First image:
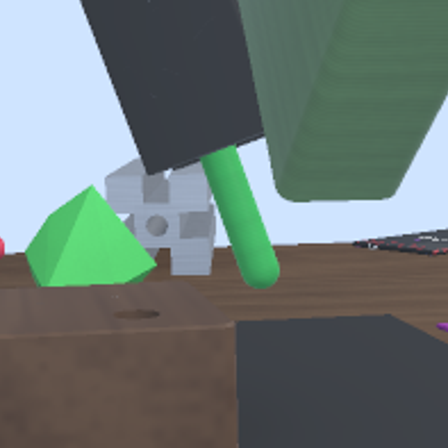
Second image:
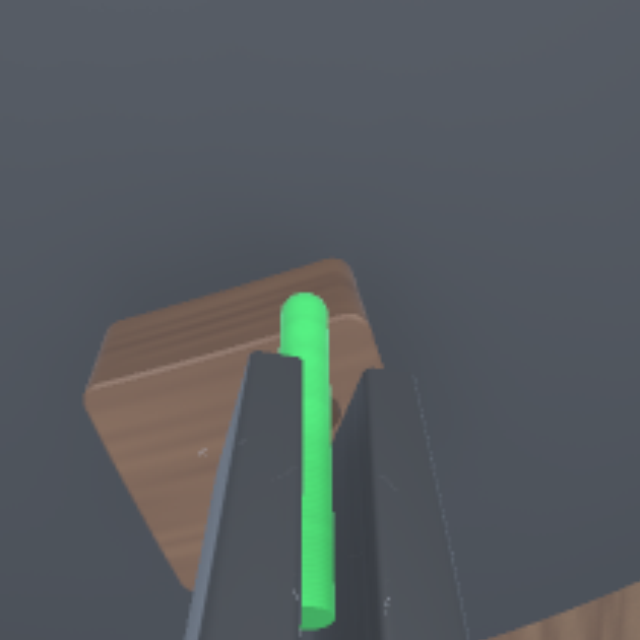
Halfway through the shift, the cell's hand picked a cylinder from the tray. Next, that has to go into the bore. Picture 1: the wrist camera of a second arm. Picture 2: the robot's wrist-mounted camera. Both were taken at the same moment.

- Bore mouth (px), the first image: (136, 314)
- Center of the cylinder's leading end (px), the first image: (266, 287)
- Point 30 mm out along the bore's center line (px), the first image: (129, 98)
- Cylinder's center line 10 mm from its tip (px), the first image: (241, 218)
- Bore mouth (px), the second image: (314, 414)
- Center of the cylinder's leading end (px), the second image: (304, 300)
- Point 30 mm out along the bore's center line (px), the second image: (339, 584)
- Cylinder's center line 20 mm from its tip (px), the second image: (303, 445)
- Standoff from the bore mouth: 3.6 mm
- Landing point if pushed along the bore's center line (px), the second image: (302, 286)
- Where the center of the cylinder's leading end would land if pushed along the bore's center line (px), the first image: (267, 313)
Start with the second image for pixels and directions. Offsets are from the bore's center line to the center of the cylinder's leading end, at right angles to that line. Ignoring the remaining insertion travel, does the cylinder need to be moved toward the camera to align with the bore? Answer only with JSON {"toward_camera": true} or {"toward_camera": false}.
{"toward_camera": false}
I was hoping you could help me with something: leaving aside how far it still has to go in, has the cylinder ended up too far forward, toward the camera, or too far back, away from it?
forward
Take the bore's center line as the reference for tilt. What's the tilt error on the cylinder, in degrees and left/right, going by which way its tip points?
6° right
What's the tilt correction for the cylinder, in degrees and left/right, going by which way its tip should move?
6° left
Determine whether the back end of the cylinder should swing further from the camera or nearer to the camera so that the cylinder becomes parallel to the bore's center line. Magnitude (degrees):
18° nearer
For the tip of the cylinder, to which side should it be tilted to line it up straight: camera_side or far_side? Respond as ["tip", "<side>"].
["tip", "far_side"]
